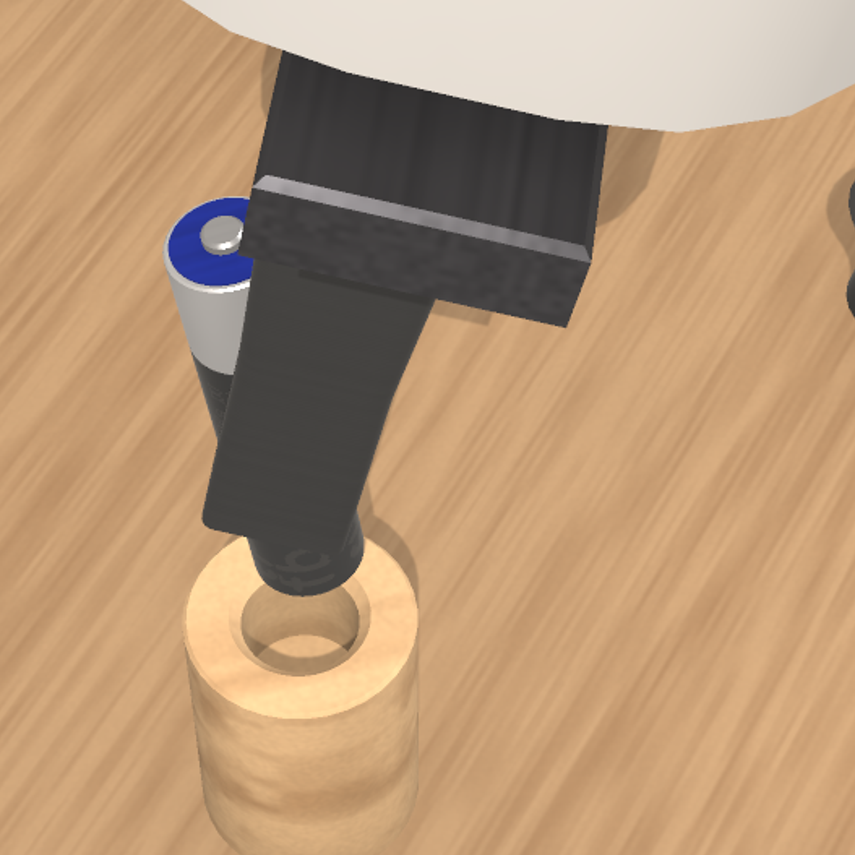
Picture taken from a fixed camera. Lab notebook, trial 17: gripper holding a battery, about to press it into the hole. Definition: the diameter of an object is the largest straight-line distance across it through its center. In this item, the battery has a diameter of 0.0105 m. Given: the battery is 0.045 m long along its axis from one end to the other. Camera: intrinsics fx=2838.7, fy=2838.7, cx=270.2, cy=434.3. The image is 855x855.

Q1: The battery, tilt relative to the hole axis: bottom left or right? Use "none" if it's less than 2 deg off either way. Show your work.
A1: Bottom at (309, 552)
30 mm back along its center line: (254, 349)
If it were straight, that would be at (298, 352)
The difference has a component of 43.4 px left
At about 11.74 px/mm, that's 43.4 / 11.74 = 3.7 mm
Its tail end leans asin(3.7 / 30) = 7° that way, so its bottom points right
Final answer: right
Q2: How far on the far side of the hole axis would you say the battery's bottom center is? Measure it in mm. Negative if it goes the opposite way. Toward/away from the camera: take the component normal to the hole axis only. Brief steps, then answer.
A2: Bottom at (309, 552), hole at (299, 615)
Gap along the axis ≈ 8.8 mm
Pushed straight in, it lands at (312, 604)
Its miss has a component of 9.9 px away from the camera
Scale that way ≈ 8.72 px/mm
Offset = 9.9 / 8.72 = 1.1 mm
Final answer: 1.1
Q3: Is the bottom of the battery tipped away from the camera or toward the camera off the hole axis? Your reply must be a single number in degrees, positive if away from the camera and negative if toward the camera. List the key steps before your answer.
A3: Bottom at (309, 552)
30 mm back along its center line: (254, 349)
If it were straight, that would be at (298, 352)
The difference has a component of 7.4 px away from the camera
At about 9.16 px/mm, that's 7.4 / 9.16 = 0.8 mm
Its tail end leans asin(0.8 / 30) = 2° that way, so its bottom points toward the camera
Final answer: -2
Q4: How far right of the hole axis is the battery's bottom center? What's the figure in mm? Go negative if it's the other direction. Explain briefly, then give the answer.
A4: Bottom at (309, 552), hole at (299, 615)
Gap along the axis ≈ 8.8 mm
Pushed straight in, it lands at (312, 604)
Its miss has a component of 13.7 px right
Scale that way ≈ 10.44 px/mm
Offset = 13.7 / 10.44 = 1.3 mm
Final answer: 1.3
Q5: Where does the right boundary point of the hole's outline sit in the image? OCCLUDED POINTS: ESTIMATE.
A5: (359, 611)
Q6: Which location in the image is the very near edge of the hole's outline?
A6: (302, 666)
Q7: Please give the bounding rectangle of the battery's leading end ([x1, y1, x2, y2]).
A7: [256, 509, 362, 597]
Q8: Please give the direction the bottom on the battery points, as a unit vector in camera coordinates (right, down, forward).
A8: [0.17, 0.61, 0.77]
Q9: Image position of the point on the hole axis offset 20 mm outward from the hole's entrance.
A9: (291, 493)
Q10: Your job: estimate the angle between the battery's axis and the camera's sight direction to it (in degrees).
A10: 37
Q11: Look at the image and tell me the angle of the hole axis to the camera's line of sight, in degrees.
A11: 33
